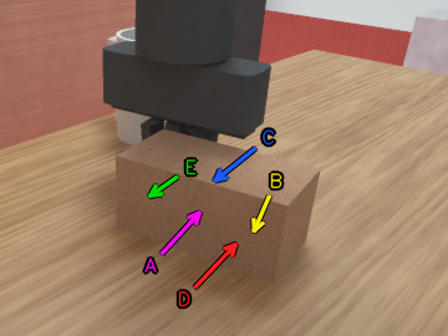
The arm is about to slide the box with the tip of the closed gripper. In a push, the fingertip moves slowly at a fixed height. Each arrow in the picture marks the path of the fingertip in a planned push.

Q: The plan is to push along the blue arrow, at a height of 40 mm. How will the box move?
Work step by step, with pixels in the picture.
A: The push goes from (254, 148) to (215, 180).
In the picture, it goes mostly left.
The center of mass is at (213, 199). Projected to the push's height, it's at (215, 180).
The push's line passes through the center of mass.
Pushing left, through the center of mass, slides it with almost no turn.
Answer: It slides along with almost no turn.
